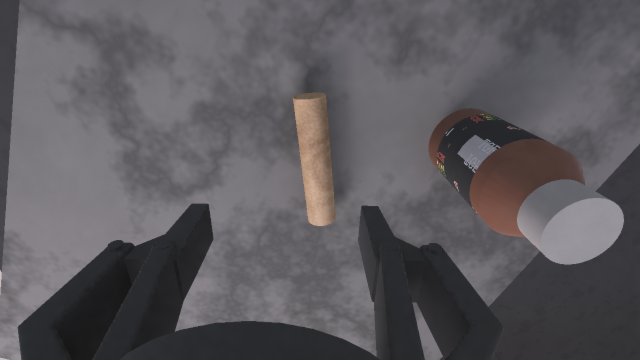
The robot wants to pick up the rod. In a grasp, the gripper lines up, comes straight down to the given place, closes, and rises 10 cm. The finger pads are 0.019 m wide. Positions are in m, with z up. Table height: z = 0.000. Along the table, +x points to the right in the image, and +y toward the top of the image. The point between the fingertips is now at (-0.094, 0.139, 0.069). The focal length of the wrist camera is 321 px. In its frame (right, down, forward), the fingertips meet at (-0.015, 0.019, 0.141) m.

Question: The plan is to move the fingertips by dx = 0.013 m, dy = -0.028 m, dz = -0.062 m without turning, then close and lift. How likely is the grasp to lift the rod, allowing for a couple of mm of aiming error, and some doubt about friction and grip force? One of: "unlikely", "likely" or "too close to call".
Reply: likely

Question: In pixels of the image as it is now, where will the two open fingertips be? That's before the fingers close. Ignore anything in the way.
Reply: (265, 205) and (364, 206)
